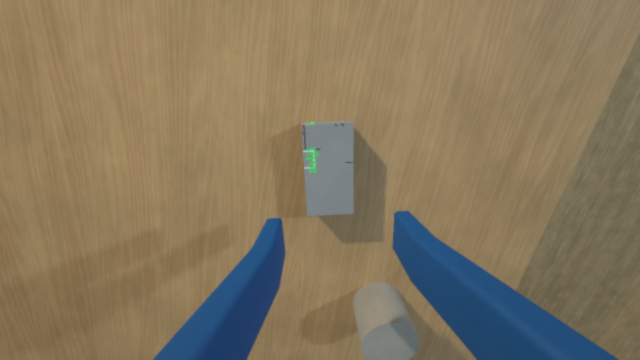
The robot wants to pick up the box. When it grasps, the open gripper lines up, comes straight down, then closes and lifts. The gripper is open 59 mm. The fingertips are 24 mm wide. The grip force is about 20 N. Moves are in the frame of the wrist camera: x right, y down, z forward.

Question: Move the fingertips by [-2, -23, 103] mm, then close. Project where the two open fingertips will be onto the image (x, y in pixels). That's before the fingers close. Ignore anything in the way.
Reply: [297, 188] and [358, 185]

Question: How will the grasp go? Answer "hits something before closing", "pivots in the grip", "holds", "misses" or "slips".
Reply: holds

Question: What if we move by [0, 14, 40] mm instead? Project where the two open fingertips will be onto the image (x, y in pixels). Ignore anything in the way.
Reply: [292, 244] and [376, 239]

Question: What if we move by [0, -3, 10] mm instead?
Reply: [287, 229] and [388, 223]

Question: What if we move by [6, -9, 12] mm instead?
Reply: [297, 217] and [397, 211]

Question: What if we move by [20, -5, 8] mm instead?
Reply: [320, 225] and [423, 219]

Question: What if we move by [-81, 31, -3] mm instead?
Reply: [128, 297] and [240, 291]

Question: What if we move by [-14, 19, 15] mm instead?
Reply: [263, 262] and [361, 257]

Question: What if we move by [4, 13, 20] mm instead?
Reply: [294, 251] and [389, 246]
